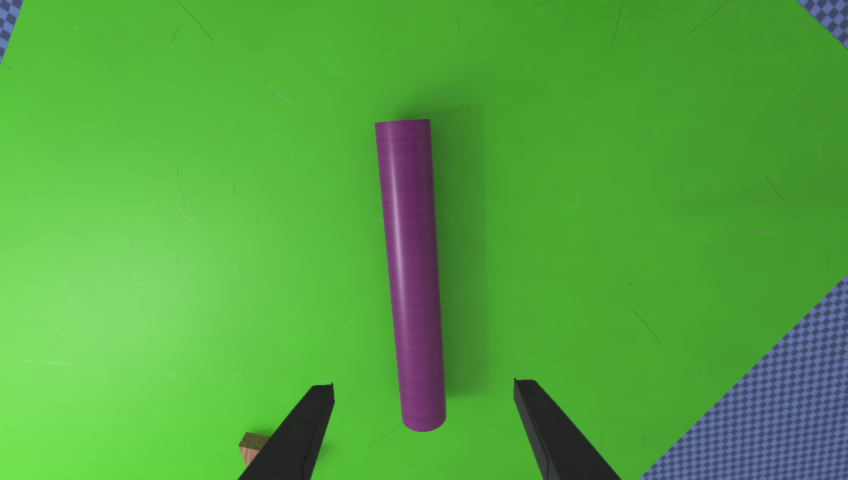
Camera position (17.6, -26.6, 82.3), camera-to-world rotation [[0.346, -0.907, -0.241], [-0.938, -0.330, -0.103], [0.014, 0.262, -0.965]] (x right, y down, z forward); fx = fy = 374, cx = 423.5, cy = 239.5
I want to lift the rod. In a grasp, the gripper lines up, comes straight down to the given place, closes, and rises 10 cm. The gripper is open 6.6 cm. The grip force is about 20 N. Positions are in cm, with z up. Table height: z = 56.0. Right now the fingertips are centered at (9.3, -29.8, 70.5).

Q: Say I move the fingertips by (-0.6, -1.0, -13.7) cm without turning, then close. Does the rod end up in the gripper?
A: Yes
